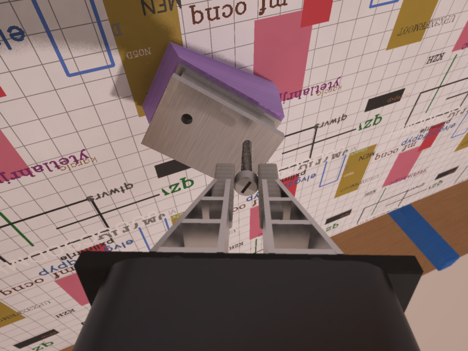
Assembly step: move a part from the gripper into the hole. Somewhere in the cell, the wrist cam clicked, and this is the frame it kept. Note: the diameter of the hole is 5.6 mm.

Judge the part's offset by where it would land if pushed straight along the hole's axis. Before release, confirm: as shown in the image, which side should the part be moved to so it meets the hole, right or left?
Left
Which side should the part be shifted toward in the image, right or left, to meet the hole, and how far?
Left, 30.6 mm
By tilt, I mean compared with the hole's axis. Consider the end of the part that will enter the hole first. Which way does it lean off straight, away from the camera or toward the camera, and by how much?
Toward the camera, 3°
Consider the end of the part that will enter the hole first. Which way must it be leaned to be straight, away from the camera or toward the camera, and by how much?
Away from the camera, 3°
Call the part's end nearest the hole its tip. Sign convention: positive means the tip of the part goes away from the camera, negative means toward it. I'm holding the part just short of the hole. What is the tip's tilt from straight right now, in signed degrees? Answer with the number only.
-3
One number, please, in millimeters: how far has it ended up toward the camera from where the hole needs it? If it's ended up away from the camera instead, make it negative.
-1.2 mm
